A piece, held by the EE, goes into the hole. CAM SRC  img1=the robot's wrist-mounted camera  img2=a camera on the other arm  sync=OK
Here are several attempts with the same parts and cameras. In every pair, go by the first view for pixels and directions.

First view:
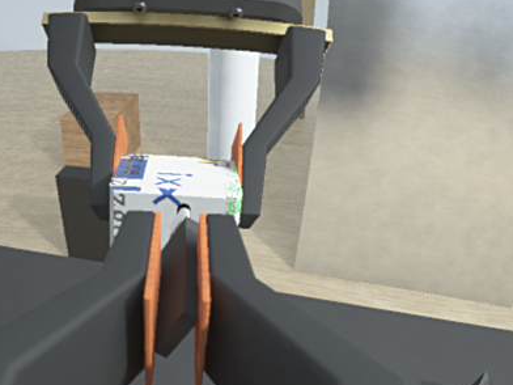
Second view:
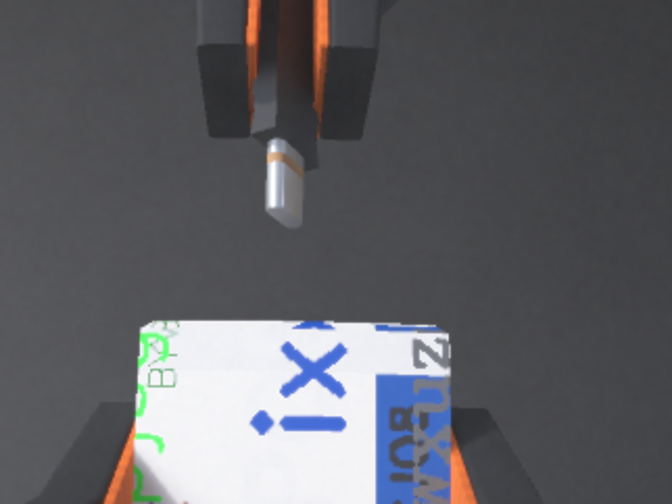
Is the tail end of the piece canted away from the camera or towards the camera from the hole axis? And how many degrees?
2 degrees away

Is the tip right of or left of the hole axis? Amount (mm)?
0.9 mm left

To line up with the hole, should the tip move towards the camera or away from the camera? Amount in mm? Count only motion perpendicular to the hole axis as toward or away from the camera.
5.9 mm away

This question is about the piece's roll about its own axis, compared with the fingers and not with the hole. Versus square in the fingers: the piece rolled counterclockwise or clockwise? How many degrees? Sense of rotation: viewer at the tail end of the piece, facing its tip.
30 degrees clockwise
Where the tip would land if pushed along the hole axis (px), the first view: (180, 197)

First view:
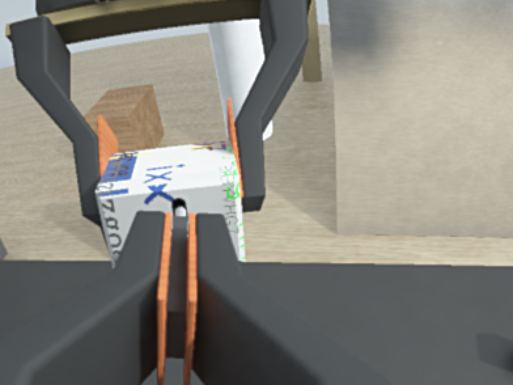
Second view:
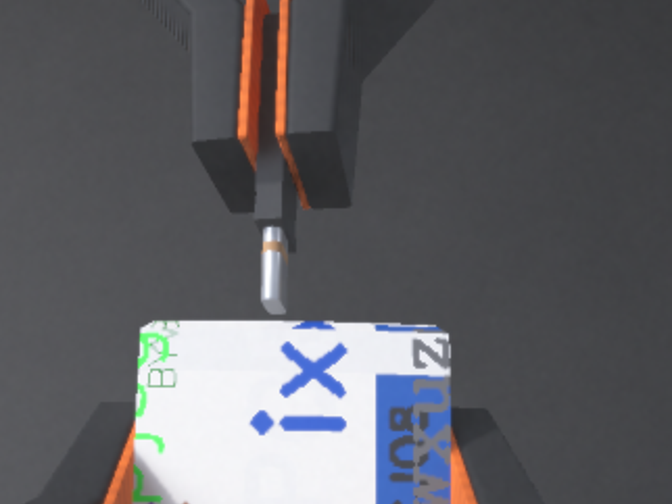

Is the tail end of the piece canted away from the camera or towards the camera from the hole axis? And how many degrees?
0 degrees

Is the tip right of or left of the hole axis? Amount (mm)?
0.2 mm right

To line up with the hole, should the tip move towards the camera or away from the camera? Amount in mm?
0.0 mm

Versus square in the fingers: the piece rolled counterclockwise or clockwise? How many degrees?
0 degrees
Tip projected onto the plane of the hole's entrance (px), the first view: (180, 211)
